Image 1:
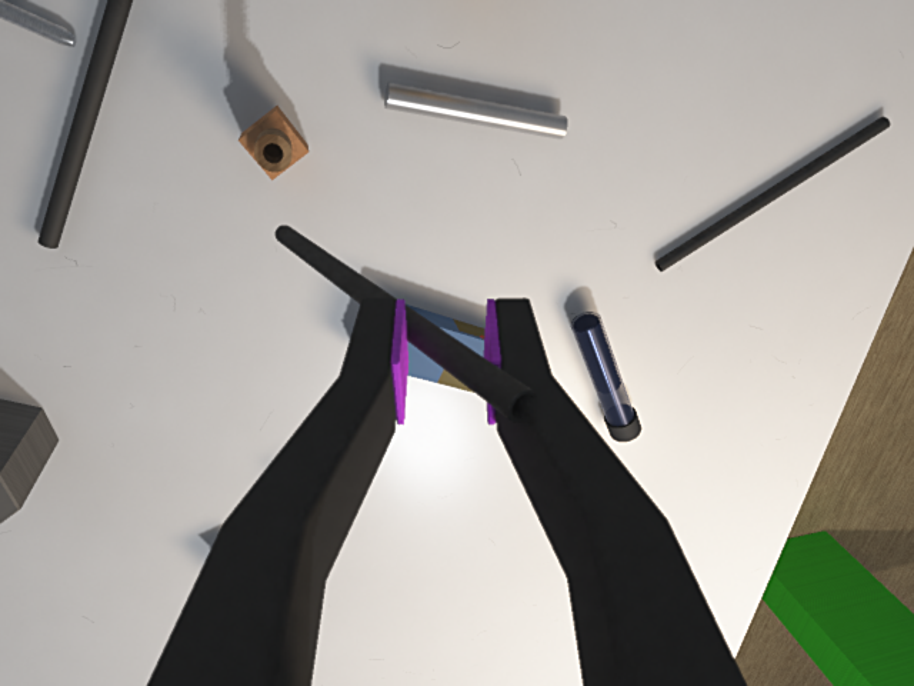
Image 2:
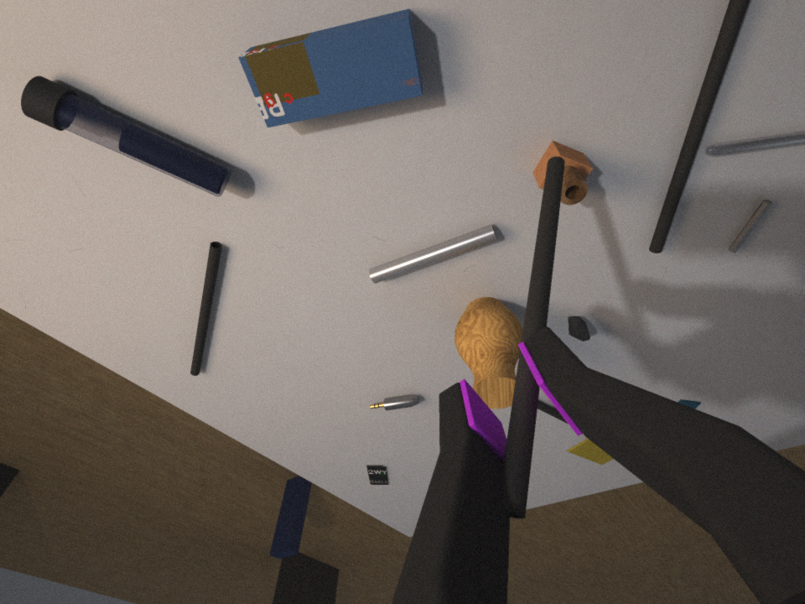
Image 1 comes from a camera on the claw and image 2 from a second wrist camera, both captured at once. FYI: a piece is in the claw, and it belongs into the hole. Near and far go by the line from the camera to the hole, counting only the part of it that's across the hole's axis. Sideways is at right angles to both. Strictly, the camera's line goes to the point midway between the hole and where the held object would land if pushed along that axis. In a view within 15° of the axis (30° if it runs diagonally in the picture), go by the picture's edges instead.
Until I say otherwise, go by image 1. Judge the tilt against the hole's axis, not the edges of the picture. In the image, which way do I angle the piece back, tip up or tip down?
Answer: Tip up
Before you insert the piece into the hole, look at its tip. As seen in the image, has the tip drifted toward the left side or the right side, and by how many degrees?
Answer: The left side, 19 degrees
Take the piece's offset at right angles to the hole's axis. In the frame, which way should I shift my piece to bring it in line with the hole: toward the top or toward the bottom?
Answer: top
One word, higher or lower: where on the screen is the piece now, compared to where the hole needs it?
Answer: lower
